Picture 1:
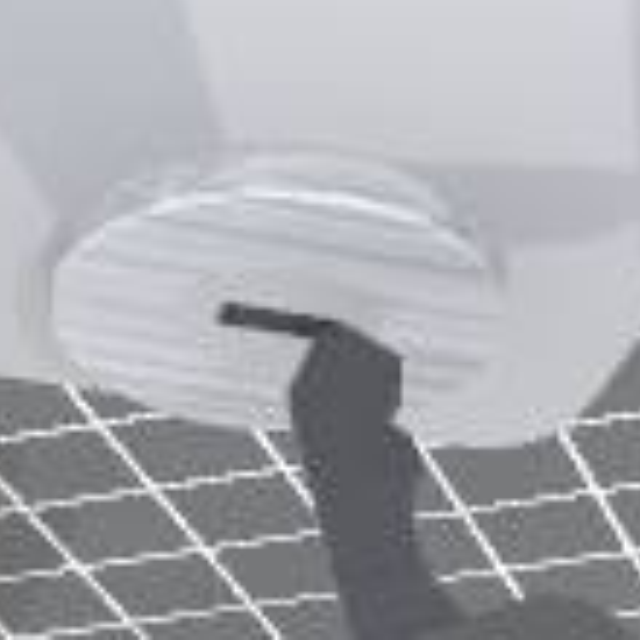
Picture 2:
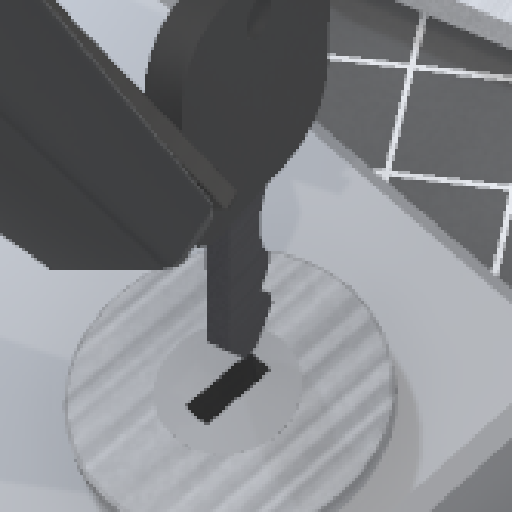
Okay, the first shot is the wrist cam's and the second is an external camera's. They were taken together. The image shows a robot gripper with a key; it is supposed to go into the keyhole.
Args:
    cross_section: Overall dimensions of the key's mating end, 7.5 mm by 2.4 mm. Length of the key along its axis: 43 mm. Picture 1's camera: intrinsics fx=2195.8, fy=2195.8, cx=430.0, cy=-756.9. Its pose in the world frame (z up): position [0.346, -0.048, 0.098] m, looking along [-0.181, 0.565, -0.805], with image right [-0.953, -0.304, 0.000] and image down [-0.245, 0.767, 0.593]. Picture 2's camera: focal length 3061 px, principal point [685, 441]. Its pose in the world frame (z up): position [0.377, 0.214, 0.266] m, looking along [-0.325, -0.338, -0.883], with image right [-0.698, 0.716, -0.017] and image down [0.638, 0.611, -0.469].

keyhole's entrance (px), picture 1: [278, 321]
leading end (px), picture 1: [332, 340]
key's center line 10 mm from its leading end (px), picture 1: [377, 495]
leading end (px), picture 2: [239, 346]
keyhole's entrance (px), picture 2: [228, 388]
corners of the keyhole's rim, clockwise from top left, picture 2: [185, 406], [250, 350], [271, 370], [206, 425]
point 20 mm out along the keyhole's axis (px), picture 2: [193, 273]
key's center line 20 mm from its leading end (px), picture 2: [240, 177]
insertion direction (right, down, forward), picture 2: [0.02, 0.47, 0.88]
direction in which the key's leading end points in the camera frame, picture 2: [-0.10, 0.70, 0.71]
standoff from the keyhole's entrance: 1.5 mm
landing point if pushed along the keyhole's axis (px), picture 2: [242, 354]
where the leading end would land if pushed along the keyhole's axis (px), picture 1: [332, 316]

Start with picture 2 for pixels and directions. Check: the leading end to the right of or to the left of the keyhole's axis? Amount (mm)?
2.1 mm right

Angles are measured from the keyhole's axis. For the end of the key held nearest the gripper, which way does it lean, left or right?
right

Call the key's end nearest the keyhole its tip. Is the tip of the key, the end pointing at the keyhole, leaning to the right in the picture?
No

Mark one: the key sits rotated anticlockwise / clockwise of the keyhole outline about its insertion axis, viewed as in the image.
anticlockwise

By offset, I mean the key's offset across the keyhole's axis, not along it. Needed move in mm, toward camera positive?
2.9 mm

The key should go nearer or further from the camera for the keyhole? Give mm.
Nearer, 2.9 mm.

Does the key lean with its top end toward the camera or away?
away

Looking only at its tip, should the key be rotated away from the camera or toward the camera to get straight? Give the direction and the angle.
Away from the camera, 13.7°

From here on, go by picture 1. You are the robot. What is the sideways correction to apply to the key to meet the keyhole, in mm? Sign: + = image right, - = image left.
-3.5 mm

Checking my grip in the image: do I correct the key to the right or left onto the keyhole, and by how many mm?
Left, 3.5 mm
